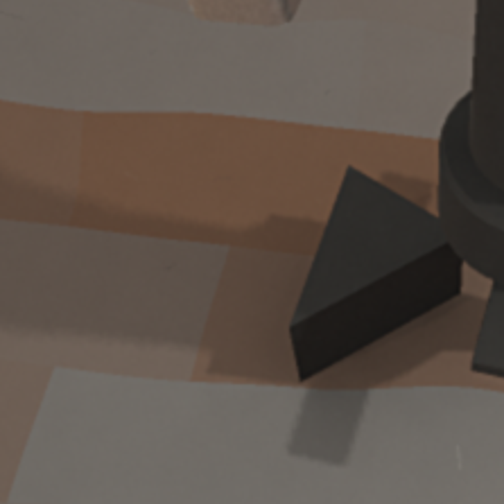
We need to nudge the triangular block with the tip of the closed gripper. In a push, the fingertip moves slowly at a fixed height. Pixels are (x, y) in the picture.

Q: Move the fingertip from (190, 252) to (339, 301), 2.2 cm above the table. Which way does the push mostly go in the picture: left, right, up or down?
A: right

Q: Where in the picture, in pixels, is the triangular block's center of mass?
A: (370, 270)

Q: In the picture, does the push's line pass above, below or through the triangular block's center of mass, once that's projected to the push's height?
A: Below it

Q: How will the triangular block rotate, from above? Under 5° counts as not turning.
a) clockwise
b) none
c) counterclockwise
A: c
